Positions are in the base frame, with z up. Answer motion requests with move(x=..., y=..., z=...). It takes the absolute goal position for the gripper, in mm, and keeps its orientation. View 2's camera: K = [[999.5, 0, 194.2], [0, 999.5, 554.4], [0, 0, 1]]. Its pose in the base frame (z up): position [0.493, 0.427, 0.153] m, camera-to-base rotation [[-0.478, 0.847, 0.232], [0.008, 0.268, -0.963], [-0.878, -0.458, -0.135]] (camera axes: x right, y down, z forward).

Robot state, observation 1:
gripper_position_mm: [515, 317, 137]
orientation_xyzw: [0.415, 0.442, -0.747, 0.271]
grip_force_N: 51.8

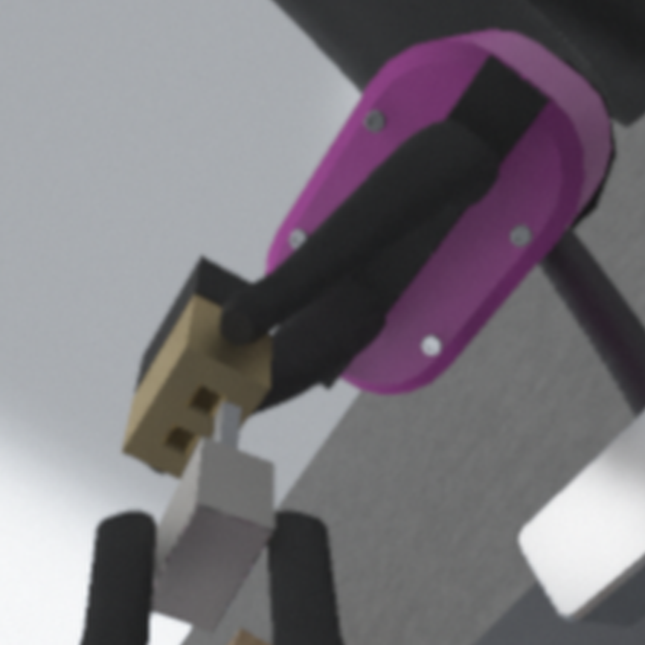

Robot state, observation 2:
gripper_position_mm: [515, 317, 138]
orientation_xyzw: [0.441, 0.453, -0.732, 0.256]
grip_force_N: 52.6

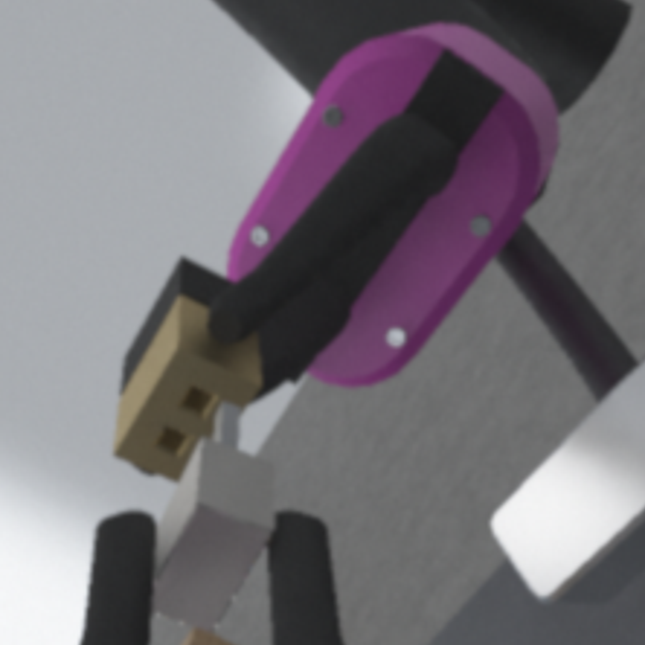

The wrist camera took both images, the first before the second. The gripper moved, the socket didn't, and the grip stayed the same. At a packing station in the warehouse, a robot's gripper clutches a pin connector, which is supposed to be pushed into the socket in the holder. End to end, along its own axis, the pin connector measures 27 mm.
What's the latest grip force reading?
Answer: 52.6 N

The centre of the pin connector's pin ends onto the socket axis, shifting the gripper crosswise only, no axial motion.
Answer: move(x=524, y=313, z=138)
